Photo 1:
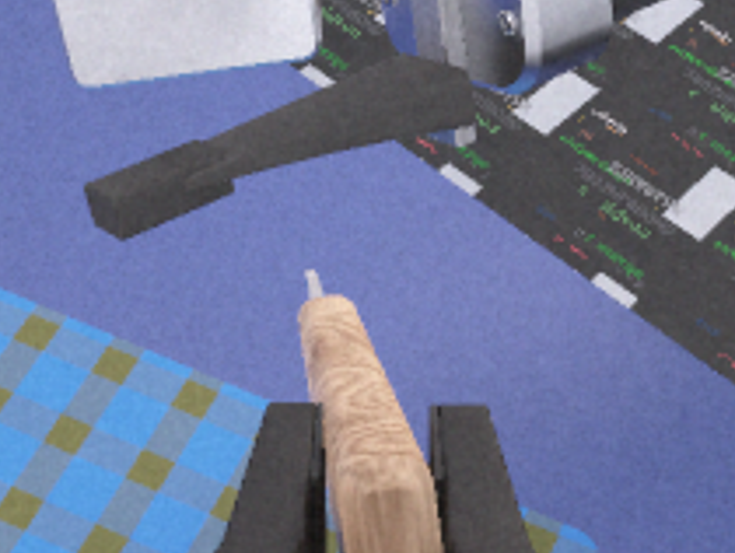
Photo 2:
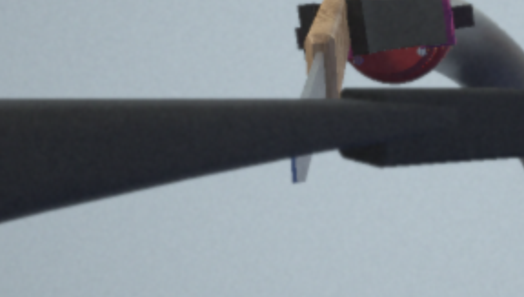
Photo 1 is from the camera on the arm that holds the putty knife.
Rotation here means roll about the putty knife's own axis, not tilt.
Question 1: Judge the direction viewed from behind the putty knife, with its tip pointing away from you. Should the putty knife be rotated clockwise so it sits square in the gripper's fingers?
Yes
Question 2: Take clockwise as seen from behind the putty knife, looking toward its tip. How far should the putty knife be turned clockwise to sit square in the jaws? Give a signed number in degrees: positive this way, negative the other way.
8
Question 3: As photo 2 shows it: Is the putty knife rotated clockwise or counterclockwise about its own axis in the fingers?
Clockwise
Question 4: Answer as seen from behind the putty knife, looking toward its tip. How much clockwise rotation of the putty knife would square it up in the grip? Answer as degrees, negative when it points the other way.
8
